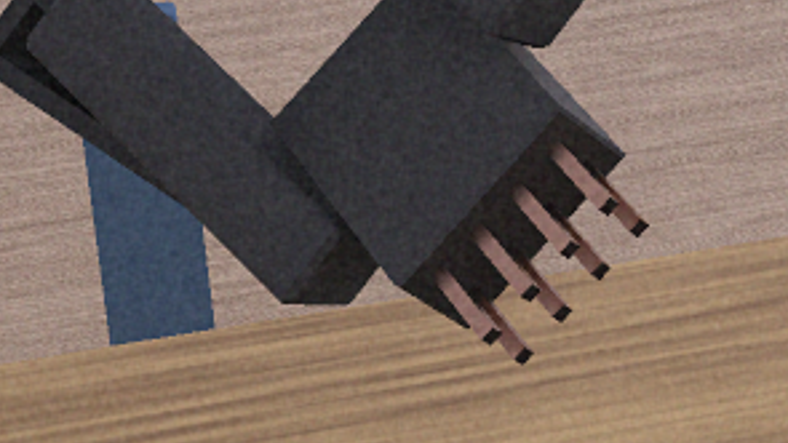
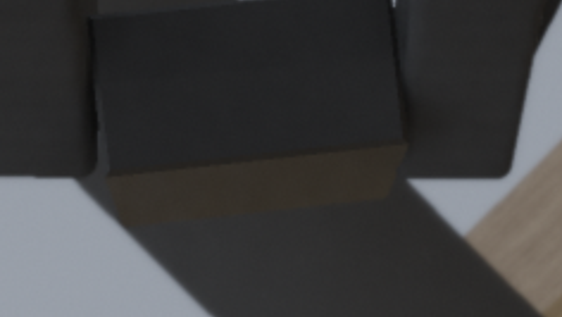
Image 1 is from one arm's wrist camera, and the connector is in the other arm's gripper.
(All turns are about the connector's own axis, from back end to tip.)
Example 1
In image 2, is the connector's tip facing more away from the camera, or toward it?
Away
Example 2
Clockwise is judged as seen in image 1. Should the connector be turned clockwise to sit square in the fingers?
No
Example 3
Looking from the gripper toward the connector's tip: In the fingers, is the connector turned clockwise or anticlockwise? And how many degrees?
7 deg anticlockwise
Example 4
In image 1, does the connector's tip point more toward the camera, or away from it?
Toward
